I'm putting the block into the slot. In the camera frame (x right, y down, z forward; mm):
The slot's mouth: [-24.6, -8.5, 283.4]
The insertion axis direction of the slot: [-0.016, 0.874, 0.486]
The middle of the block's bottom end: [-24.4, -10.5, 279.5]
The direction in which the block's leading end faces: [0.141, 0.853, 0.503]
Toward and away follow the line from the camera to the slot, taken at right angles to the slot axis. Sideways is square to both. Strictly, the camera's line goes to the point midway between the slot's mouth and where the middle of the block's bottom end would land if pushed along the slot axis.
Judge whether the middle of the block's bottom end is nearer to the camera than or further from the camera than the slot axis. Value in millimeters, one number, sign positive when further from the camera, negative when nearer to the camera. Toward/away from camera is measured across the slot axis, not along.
-2.4
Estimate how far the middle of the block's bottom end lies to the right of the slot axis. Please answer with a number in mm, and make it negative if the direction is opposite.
-0.1
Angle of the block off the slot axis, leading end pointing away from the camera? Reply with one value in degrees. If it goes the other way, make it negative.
0.7
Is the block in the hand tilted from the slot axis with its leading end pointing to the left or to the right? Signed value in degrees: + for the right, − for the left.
9.1
